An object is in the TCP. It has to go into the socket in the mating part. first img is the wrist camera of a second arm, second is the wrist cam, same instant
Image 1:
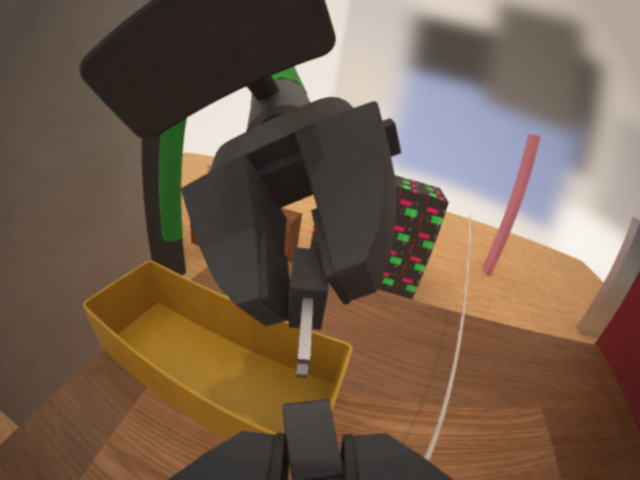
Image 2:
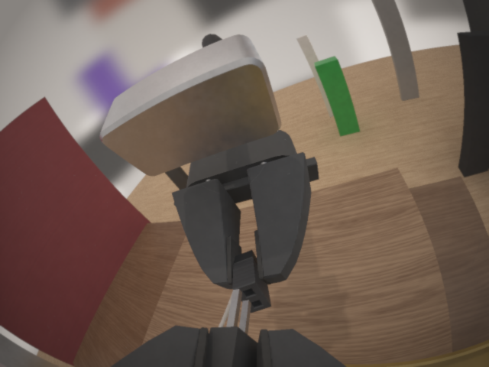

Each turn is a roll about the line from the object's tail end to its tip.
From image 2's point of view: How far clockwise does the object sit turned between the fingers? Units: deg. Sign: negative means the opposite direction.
-27
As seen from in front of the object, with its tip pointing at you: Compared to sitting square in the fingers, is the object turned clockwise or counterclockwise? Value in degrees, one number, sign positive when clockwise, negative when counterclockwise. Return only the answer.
27
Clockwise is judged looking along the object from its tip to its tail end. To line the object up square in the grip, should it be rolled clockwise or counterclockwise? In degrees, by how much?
27 deg counterclockwise
